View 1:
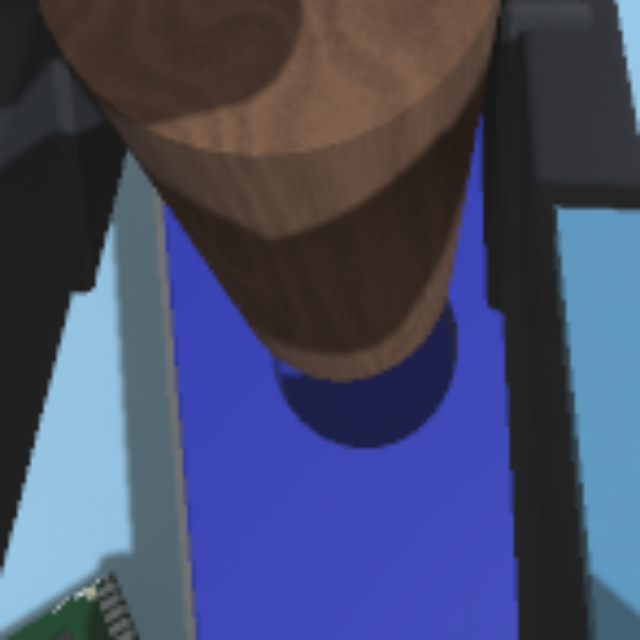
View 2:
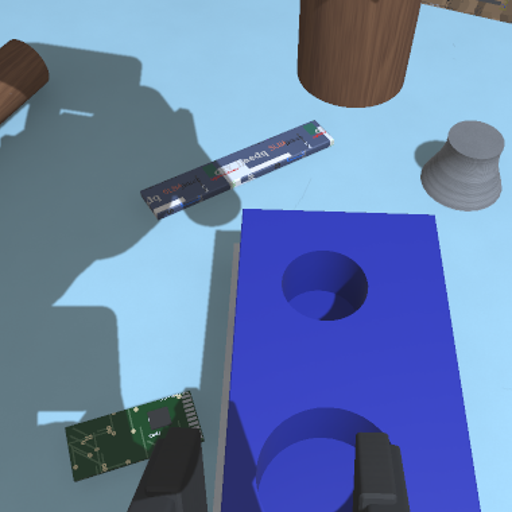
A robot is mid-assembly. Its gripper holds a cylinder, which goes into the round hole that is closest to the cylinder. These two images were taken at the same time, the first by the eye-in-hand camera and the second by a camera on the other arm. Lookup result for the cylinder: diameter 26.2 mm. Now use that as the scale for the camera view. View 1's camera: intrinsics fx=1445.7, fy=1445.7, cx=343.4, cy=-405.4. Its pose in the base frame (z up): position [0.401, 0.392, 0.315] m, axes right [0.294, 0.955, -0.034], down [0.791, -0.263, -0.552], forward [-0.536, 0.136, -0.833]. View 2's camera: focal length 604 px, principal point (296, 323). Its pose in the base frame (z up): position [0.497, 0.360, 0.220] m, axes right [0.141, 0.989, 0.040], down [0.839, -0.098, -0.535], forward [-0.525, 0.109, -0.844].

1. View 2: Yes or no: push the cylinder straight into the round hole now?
Yes. It's lined up and straight, so slide it straight in.
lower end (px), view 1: (341, 255)
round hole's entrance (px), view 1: (363, 339)
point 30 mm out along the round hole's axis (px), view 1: (359, 315)
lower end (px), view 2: (350, 72)
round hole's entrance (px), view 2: (324, 284)
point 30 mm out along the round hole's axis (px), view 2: (332, 229)
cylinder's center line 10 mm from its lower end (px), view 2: (355, 34)
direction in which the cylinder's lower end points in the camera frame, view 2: [-0.04, 0.53, 0.84]
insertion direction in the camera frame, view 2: [-0.04, 0.53, 0.84]
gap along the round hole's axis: 88 mm
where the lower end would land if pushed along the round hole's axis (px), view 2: (322, 285)
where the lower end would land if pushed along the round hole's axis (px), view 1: (359, 344)
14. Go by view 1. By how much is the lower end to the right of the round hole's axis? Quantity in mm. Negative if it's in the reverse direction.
-1
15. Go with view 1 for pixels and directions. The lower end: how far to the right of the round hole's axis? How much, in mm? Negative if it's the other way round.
-1
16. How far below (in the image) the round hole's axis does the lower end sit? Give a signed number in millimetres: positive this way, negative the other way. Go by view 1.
+1
